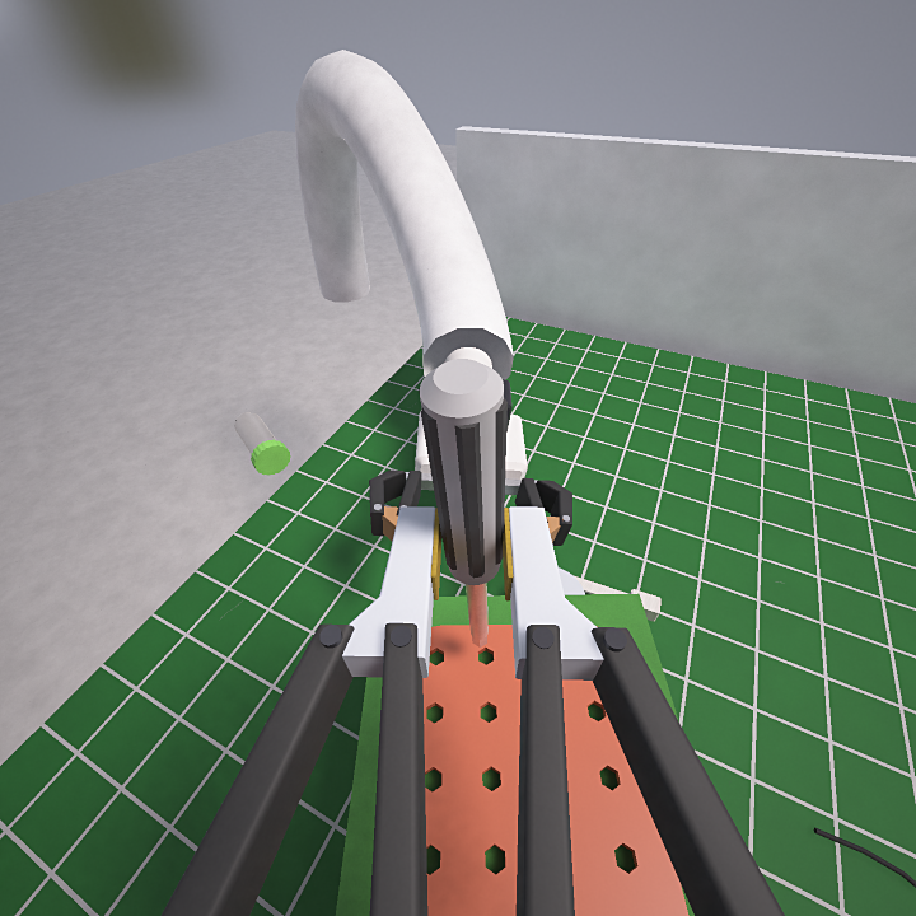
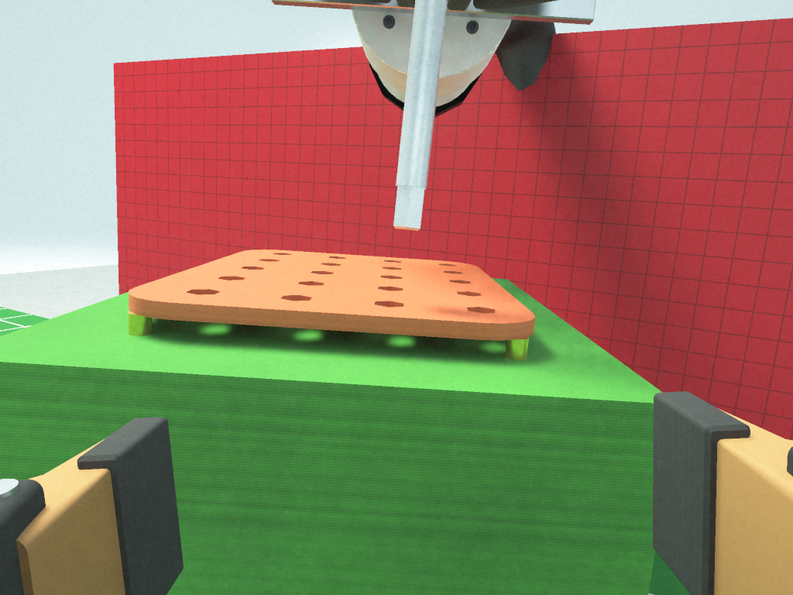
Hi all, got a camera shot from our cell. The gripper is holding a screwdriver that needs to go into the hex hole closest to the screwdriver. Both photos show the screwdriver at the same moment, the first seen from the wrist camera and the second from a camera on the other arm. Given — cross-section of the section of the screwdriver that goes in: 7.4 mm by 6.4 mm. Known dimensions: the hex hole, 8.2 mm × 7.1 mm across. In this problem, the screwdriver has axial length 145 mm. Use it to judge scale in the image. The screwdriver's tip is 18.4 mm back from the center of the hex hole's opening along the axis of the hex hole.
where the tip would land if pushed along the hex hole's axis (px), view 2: (401, 304)
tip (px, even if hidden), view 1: (480, 639)
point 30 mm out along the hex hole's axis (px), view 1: (487, 626)
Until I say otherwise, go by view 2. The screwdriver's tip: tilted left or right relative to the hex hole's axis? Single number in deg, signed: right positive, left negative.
-2
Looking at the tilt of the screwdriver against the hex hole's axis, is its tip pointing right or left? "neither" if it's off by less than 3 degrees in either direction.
neither
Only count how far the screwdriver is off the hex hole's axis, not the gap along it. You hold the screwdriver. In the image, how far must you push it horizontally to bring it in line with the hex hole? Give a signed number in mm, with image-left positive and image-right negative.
+3 mm
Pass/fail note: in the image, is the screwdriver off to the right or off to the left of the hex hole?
Off to the right
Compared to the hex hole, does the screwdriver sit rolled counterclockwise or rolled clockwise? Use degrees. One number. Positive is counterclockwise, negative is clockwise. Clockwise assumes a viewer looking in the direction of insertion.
-1
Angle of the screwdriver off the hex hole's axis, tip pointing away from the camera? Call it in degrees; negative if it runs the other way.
-5
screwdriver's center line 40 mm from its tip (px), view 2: (425, 57)
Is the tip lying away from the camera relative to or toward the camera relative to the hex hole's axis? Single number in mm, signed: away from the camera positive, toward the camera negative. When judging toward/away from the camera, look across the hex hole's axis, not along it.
0
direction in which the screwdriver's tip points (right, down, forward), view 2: [-0.11, 0.99, 0.09]
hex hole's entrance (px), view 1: (485, 656)
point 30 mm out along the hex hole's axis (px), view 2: (397, 179)
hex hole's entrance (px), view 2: (389, 303)
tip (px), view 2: (406, 229)
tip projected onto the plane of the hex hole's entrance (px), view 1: (479, 656)
